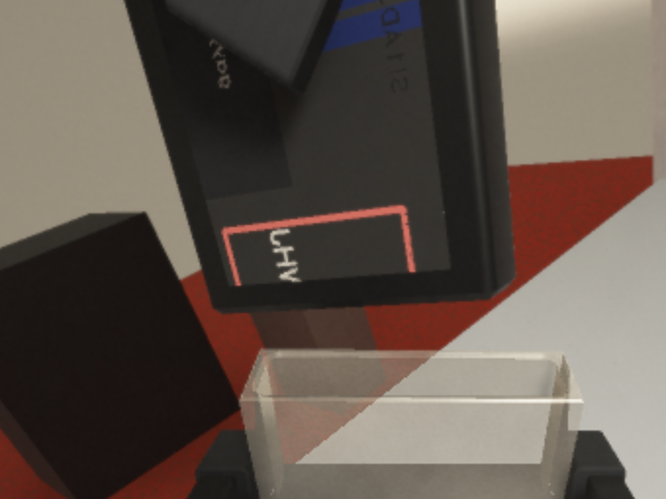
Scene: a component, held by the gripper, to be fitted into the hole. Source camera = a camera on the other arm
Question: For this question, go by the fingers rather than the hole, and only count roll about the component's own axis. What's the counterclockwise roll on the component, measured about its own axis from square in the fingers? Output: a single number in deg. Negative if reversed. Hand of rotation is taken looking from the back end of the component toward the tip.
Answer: -24

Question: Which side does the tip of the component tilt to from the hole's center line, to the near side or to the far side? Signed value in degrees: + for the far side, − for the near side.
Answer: -14

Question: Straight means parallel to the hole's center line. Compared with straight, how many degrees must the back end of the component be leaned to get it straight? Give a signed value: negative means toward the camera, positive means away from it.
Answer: -14°

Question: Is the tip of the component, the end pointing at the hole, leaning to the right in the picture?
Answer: Yes

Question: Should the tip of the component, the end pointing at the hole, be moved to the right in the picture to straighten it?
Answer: No

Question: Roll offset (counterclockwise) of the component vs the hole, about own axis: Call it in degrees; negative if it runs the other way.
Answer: -24

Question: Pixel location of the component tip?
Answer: (355,301)

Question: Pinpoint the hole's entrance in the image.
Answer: (413,372)

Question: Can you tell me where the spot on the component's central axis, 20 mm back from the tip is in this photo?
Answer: (331,172)

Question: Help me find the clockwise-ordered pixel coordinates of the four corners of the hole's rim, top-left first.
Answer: (268,353), (555,355), (570,394), (253,392)

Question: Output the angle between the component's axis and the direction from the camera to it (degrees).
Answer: 81

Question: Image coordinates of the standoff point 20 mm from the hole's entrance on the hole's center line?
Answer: (413,267)

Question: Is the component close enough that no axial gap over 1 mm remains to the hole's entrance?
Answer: no

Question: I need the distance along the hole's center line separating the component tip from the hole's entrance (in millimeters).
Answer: 14

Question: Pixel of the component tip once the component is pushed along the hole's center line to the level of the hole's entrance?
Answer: (360,372)

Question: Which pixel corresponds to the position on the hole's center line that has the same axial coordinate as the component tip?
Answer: (413,301)

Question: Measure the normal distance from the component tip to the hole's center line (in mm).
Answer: 10
